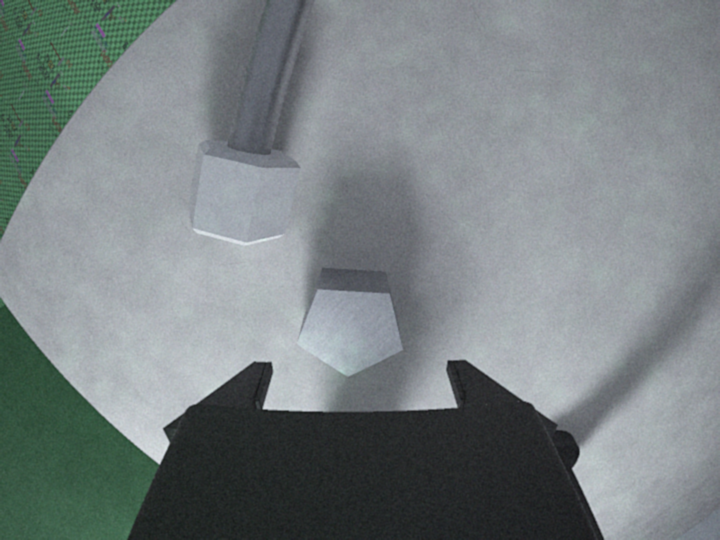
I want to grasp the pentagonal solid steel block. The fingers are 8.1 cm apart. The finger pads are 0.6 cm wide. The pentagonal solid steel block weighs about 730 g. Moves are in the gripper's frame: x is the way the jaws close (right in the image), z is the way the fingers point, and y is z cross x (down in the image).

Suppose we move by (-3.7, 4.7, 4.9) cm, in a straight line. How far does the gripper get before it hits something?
All the way

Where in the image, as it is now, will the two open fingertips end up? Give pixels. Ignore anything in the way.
(242, 373) and (364, 376)

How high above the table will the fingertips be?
3.7 cm

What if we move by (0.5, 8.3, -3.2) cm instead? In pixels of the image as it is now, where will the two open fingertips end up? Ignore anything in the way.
(297, 513) and (443, 510)

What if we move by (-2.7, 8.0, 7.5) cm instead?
(271, 386) and (378, 387)
